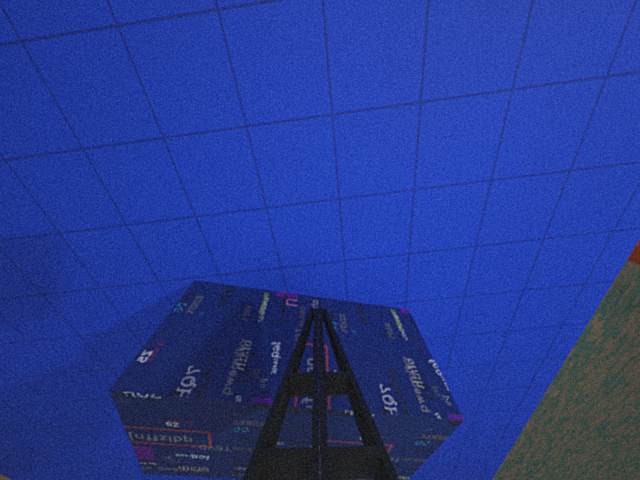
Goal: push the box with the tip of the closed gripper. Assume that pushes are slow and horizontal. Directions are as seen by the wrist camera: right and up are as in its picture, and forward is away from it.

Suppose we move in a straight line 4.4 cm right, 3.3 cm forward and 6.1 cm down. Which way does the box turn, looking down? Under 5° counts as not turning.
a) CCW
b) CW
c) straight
b

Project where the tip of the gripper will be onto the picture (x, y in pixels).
(398, 404)
